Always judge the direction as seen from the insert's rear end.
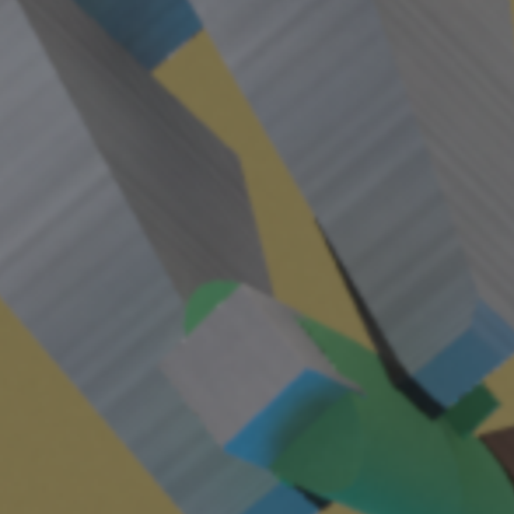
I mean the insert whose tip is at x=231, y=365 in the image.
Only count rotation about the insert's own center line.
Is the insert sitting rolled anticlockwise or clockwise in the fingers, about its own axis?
Clockwise
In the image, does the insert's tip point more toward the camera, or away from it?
Toward
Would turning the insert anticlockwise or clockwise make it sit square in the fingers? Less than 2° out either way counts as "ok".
Anticlockwise
